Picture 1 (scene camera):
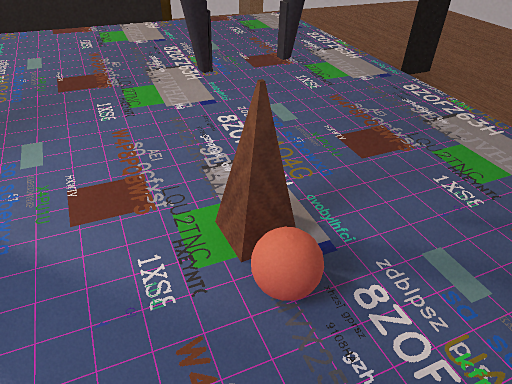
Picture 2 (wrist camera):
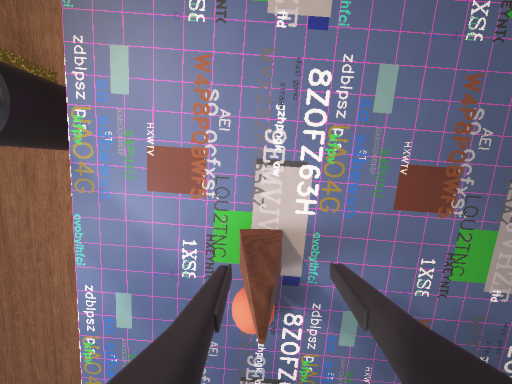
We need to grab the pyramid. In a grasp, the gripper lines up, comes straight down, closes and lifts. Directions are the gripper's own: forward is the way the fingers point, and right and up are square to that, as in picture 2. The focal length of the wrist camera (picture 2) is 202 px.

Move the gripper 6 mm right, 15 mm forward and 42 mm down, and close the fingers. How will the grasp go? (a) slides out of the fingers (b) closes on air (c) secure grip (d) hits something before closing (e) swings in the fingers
c
